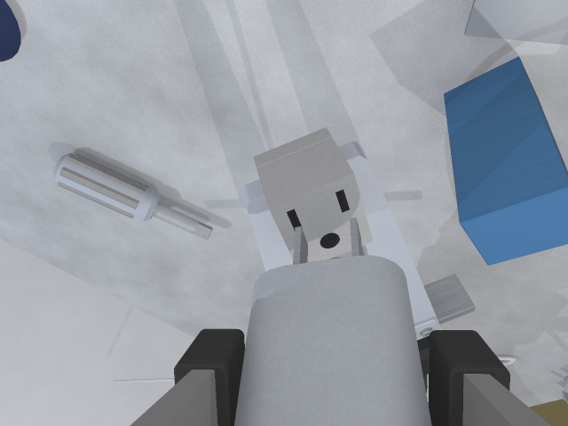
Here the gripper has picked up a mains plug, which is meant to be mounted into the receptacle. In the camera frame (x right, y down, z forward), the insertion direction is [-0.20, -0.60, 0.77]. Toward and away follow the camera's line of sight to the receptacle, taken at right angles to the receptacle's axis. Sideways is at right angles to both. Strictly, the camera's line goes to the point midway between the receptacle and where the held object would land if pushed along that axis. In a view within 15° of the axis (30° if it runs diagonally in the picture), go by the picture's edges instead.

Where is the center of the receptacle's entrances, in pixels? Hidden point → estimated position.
(324, 225)
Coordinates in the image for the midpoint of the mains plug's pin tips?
(332, 245)
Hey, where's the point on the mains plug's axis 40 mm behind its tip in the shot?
(336, 411)
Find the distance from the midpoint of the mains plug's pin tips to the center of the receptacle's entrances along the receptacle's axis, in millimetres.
7.7 mm
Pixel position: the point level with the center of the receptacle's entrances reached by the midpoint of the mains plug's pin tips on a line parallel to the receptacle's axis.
(324, 225)
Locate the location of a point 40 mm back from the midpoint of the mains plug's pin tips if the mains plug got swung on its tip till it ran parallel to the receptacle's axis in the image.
(399, 398)
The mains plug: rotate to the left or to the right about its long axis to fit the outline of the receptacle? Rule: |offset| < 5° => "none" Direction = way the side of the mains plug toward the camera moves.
none
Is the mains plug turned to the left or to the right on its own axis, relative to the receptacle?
Right
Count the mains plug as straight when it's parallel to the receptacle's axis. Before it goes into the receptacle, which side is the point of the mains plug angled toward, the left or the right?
It's angled toward the right.
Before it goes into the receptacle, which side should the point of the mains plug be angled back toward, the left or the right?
It should be angled back toward the left.
